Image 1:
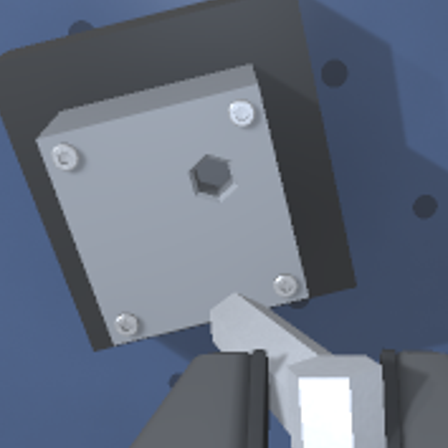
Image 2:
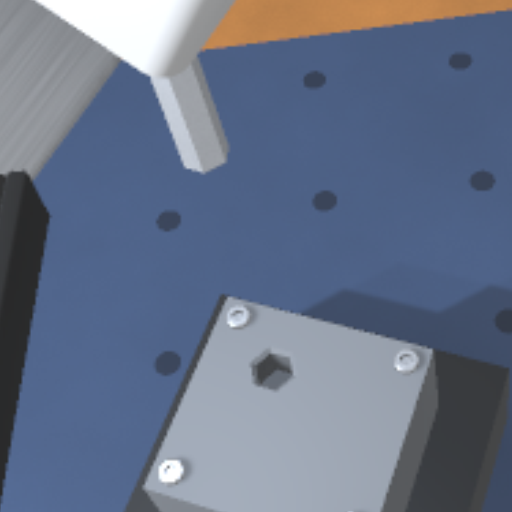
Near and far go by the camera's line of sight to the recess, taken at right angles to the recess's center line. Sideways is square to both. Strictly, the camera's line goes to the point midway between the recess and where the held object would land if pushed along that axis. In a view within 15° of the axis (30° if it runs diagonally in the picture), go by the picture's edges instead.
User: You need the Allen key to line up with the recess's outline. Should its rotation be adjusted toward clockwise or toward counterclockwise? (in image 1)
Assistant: It should be adjusted toward counterclockwise.

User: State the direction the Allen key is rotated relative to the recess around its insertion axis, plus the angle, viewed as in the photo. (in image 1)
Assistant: clockwise, 11.2°

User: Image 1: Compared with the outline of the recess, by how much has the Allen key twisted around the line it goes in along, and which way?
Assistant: Clockwise, 11.2°.

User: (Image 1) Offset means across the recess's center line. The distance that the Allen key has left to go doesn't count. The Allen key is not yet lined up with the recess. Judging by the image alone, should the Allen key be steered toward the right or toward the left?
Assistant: Toward the left

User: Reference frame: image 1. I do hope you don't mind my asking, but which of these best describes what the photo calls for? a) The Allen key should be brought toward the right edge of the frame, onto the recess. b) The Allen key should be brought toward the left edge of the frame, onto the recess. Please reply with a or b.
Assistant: b

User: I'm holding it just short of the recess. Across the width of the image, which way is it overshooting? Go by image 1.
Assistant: To the right.

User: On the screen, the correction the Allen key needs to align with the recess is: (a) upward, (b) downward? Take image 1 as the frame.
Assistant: (b) downward

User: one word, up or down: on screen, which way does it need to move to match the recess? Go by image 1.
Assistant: down

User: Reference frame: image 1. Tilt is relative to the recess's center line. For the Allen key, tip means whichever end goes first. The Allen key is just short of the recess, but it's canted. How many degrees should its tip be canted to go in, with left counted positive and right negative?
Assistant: -10.4°

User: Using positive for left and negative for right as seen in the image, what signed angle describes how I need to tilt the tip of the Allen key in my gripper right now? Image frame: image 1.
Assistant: -10.4°

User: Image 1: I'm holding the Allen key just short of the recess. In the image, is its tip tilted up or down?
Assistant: Down

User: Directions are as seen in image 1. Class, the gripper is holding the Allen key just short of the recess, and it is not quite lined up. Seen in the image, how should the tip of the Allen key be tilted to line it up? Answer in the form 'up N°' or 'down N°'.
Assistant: up 13.4°
